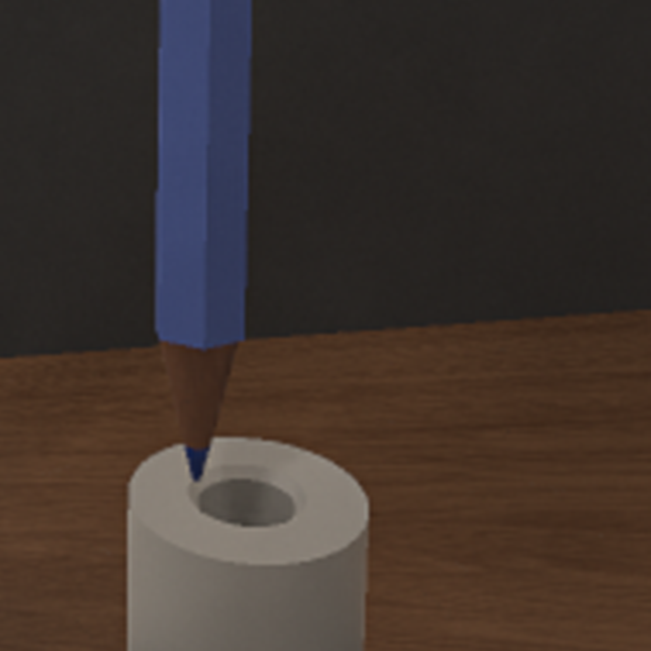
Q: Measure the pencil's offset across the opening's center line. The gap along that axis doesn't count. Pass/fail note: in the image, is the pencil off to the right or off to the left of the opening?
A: Off to the left

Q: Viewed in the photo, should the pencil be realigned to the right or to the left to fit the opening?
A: Right

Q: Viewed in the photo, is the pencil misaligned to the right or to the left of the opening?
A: Left

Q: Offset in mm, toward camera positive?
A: 5.4 mm

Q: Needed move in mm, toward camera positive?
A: -5.4 mm
